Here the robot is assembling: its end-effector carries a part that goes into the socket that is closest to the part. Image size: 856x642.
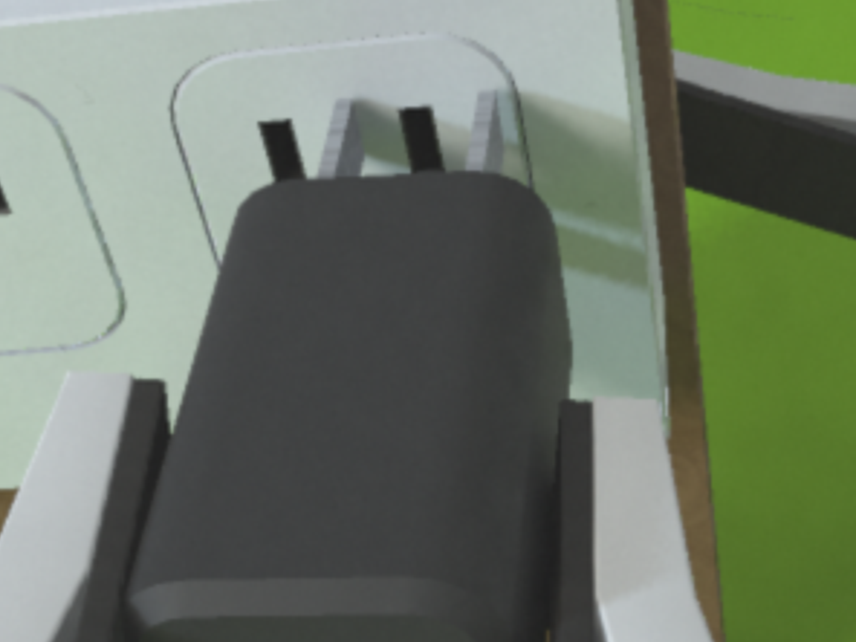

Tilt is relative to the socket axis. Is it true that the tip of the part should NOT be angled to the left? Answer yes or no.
no
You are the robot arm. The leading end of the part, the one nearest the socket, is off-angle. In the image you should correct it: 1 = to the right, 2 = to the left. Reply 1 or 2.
2
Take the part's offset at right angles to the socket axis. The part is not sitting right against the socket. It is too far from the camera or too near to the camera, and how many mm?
Too near to the camera, by 4.3 mm.
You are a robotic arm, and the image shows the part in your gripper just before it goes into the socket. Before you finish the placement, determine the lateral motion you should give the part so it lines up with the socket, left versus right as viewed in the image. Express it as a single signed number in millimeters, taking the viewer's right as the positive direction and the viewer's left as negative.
-5.9 mm
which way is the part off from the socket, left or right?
right
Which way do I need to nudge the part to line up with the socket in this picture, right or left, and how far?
Left, 5.9 mm
